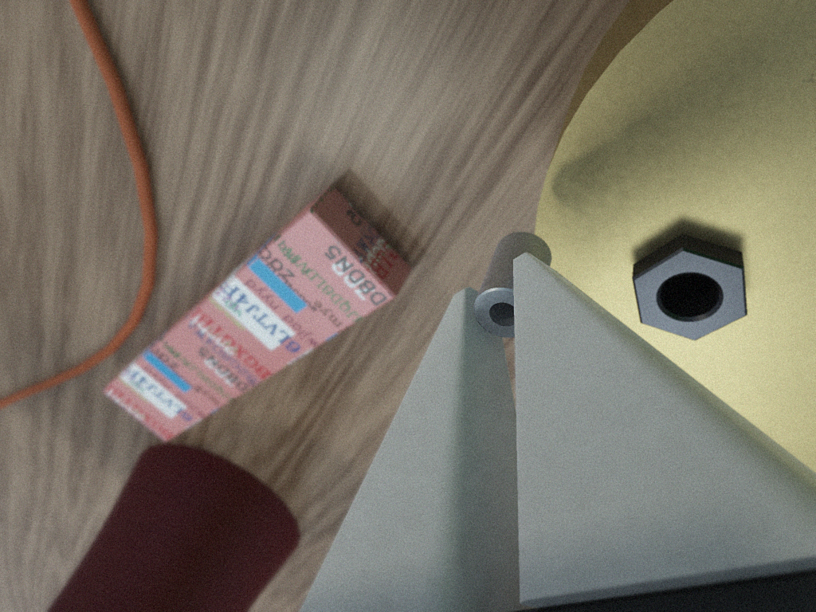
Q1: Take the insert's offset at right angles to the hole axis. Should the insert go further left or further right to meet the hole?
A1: right
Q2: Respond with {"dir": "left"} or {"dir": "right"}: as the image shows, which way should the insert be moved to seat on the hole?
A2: {"dir": "right"}
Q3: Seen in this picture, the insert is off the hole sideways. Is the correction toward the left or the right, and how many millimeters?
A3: Toward the right, 26.5 mm
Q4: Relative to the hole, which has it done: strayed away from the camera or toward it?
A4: toward
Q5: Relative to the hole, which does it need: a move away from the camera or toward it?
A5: away
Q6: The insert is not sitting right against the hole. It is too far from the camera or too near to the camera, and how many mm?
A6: Too near to the camera, by 11.6 mm.
